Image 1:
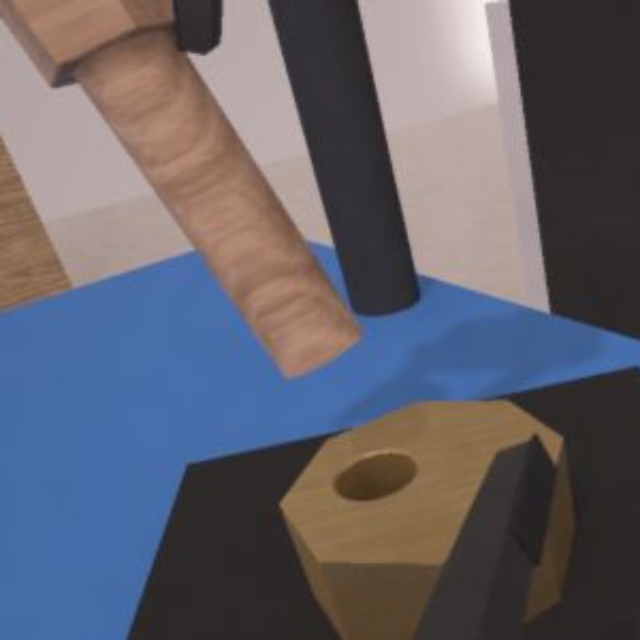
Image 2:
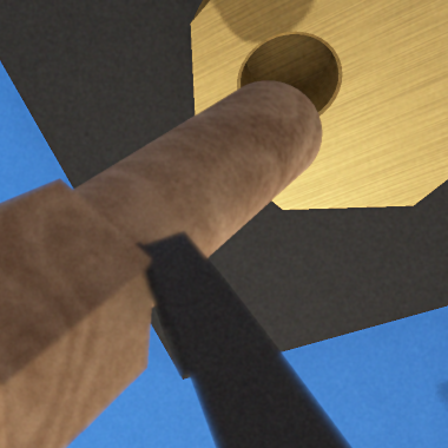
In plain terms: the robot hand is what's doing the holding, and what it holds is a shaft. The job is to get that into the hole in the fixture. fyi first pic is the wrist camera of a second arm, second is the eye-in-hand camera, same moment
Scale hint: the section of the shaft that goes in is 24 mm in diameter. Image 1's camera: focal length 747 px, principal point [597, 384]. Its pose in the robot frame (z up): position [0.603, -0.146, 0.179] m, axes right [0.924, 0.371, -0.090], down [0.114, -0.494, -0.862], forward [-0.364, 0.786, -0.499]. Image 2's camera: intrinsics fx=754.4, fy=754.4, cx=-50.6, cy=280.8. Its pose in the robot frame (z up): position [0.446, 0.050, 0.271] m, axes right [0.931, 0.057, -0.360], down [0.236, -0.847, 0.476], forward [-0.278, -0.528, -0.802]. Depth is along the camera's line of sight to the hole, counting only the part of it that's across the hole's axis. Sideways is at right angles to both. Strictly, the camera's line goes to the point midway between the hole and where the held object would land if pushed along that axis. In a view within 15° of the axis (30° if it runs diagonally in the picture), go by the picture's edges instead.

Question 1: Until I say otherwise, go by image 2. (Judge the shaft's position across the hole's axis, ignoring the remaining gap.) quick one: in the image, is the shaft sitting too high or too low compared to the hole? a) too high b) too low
b
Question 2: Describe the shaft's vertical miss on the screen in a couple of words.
Too far down
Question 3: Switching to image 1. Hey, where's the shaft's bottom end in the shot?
[324, 353]
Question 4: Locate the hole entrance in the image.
[376, 473]
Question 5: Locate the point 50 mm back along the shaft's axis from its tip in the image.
[212, 186]
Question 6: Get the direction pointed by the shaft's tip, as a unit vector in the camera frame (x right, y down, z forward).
[0.42, 0.82, 0.39]
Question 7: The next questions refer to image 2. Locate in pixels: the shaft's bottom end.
[266, 133]
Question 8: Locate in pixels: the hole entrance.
[288, 81]
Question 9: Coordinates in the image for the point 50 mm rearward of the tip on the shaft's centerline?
[162, 210]
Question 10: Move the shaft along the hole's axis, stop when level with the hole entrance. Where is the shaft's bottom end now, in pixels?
[270, 84]
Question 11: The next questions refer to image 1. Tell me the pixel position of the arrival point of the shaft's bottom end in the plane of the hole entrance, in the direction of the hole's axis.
[362, 474]
